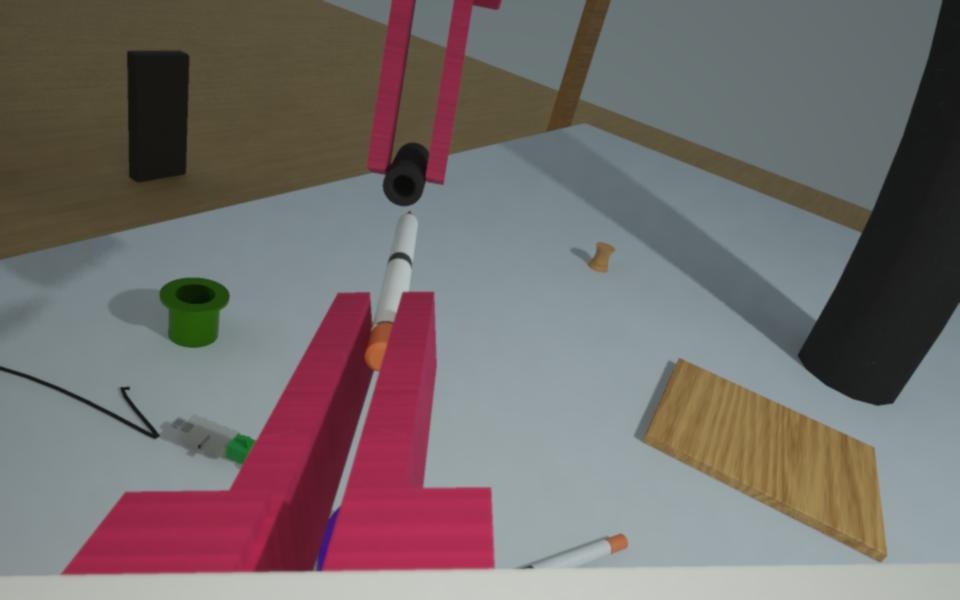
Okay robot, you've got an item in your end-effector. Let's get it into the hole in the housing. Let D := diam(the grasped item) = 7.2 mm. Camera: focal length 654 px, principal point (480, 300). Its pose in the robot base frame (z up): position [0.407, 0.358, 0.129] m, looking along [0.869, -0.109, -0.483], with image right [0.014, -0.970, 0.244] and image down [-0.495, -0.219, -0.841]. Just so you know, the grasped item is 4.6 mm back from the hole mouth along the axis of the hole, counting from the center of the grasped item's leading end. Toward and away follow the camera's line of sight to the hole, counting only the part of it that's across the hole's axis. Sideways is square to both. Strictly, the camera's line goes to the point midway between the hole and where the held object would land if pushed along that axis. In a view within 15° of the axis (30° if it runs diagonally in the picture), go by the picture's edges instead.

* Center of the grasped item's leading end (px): (409, 212)
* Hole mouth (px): (403, 186)
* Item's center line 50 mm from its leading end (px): (401, 254)
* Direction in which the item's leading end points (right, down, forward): [-0.05, -0.39, 0.92]
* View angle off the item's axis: 15 deg
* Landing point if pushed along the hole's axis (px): (410, 208)
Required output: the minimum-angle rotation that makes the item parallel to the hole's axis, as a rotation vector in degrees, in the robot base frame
[0, -2, -2]
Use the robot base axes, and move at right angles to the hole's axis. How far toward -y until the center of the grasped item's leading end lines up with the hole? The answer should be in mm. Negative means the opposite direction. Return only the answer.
-4.7
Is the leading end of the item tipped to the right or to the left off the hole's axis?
Left
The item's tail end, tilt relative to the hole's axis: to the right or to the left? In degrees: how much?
Right, 2 deg
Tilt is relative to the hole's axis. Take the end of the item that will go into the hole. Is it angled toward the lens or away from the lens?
Away from the lens
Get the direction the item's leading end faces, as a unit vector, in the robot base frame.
[0.99, 0.03, -0.13]
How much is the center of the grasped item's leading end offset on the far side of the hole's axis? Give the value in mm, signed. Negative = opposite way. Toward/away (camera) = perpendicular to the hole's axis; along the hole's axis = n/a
7.1
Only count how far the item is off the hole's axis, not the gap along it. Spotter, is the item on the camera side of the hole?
No
